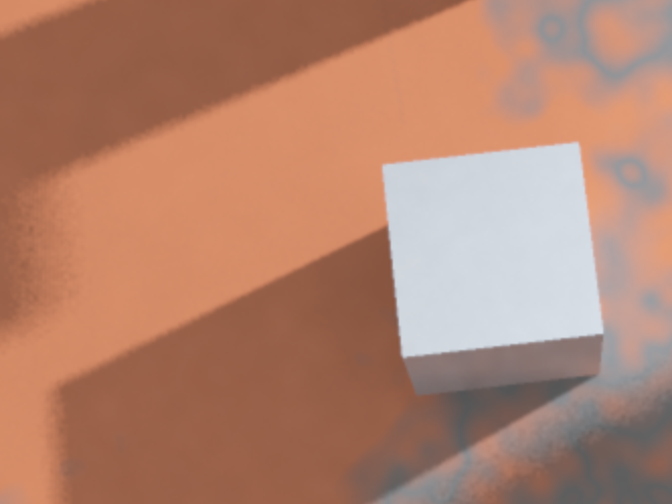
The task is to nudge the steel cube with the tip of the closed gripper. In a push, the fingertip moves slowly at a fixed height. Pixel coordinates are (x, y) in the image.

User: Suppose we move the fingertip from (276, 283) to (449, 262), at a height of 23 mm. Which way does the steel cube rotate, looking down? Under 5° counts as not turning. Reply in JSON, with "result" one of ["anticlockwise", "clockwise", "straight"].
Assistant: {"result": "straight"}
